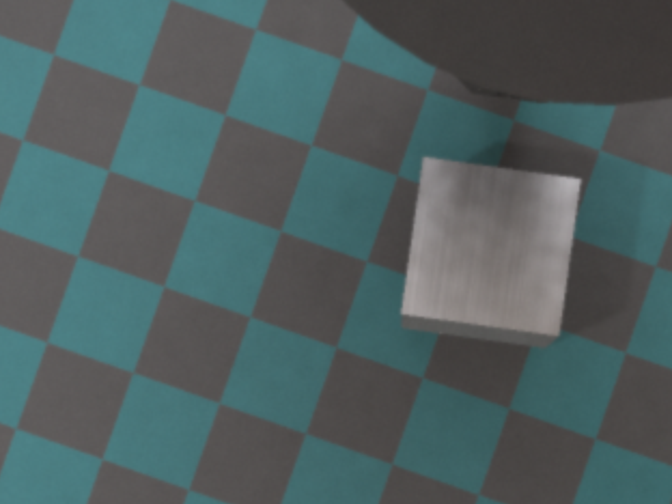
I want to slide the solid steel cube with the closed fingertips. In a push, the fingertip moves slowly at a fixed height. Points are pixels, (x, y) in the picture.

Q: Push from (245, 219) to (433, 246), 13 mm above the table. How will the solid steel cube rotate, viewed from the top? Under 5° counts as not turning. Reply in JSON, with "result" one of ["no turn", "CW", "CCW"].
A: {"result": "no turn"}
